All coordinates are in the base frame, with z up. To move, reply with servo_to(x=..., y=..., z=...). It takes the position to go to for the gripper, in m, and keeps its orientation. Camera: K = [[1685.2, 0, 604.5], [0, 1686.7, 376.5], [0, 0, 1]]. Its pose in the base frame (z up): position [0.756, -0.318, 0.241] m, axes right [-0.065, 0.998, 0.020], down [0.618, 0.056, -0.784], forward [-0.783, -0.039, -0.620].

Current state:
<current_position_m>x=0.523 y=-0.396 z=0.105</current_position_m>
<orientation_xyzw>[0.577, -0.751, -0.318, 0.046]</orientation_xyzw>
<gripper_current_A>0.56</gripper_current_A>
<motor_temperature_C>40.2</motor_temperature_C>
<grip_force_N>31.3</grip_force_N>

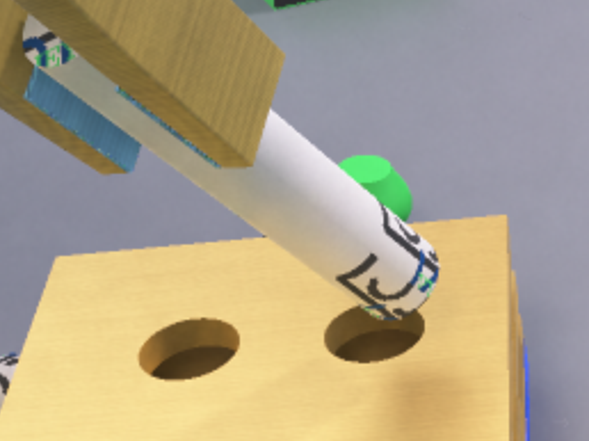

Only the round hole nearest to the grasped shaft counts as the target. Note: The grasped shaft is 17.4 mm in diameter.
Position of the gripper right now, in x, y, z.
x=0.523 y=-0.396 z=0.105
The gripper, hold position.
servo_to(x=0.523, y=-0.396, z=0.105)
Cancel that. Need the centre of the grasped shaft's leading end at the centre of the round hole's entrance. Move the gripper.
servo_to(x=0.520, y=-0.402, z=0.090)
